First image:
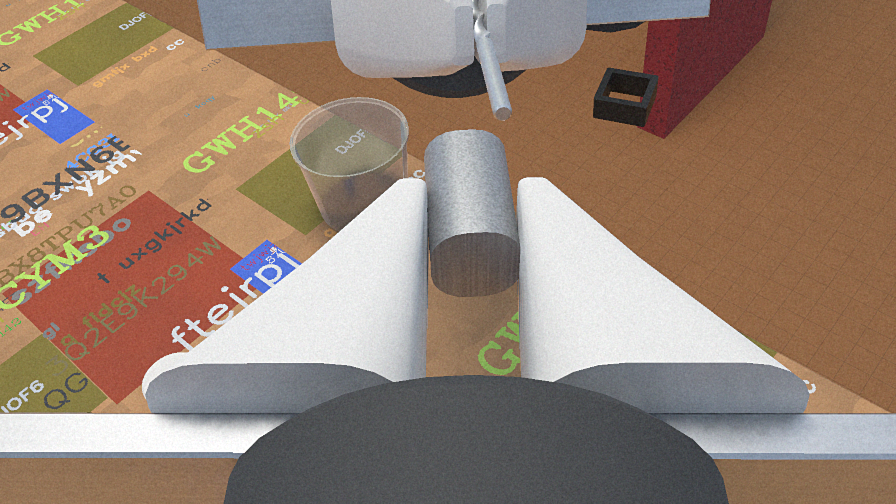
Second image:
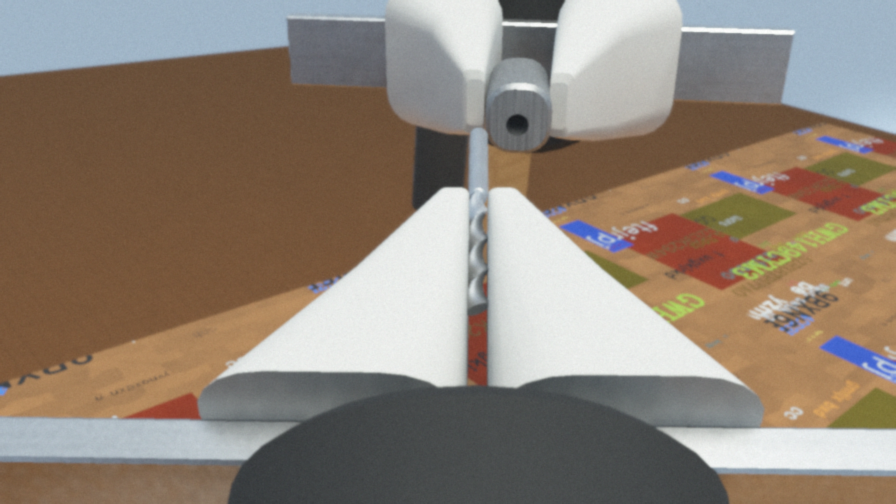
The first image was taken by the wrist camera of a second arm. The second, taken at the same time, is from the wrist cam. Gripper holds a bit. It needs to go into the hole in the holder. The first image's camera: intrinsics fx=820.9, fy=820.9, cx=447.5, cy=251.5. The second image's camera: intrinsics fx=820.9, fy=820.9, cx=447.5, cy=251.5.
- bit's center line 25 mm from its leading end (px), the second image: (478, 195)
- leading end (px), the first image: (503, 113)
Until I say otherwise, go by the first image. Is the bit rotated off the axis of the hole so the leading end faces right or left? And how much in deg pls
3° right
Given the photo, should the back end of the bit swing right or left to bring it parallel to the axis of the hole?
right
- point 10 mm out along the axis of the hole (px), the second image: (517, 140)
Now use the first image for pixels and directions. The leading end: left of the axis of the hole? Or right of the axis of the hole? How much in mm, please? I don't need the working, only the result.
7.8 mm right
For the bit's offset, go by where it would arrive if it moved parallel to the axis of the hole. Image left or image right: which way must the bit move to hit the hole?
Image left
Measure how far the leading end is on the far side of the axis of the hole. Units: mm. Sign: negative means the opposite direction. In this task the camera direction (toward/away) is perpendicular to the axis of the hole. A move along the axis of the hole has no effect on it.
-0.5
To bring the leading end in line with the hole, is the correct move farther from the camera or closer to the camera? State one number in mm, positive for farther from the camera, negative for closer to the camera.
0.5
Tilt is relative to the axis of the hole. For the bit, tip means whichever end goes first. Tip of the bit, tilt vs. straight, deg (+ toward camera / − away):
6°
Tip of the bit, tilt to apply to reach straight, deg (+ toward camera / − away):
-6°
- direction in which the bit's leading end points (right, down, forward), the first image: [0.09, 0.67, -0.74]
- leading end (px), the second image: (478, 135)
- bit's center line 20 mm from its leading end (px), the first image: (488, 59)
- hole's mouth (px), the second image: (517, 125)
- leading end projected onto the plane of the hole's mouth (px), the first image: (510, 156)
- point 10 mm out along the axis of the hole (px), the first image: (461, 127)
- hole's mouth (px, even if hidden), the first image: (465, 164)
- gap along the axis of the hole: 11.6 mm
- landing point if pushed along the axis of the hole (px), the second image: (480, 118)
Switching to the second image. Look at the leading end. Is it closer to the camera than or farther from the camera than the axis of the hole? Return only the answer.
closer
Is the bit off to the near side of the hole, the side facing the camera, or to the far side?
near
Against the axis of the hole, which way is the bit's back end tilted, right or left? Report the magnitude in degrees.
2° right
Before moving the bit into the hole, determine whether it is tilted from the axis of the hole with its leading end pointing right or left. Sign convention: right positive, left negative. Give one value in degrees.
-2
